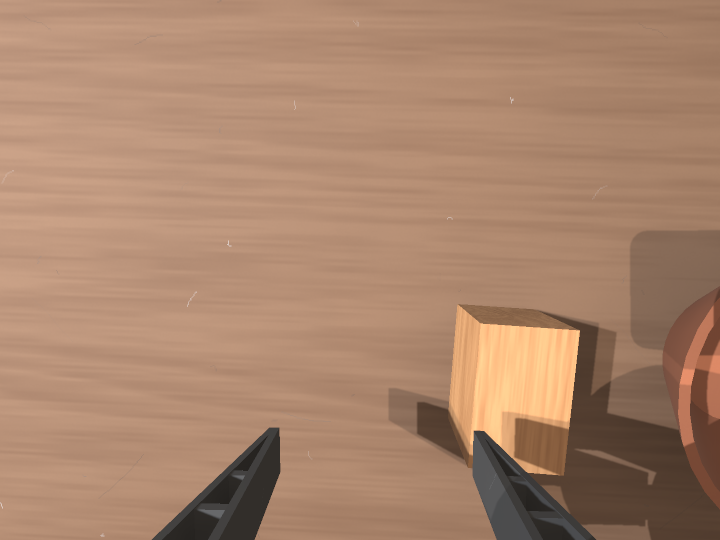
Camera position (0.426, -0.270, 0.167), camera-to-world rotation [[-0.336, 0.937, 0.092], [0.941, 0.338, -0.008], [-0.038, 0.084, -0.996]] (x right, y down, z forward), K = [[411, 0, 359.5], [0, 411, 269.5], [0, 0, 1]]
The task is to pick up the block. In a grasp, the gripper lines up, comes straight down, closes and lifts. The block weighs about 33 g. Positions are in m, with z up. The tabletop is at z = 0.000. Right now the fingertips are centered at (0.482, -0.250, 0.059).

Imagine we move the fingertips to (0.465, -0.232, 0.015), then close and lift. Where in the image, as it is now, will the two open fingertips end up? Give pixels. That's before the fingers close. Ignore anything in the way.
(366, 367) and (508, 368)

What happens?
A finger hits the block on the way in.

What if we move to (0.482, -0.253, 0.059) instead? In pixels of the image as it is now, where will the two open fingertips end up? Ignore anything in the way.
(269, 448) and (462, 451)

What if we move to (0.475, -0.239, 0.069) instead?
(319, 462) and (533, 466)

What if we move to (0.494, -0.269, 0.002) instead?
(260, 389) and (387, 391)

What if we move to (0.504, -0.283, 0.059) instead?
(147, 482) and (333, 487)
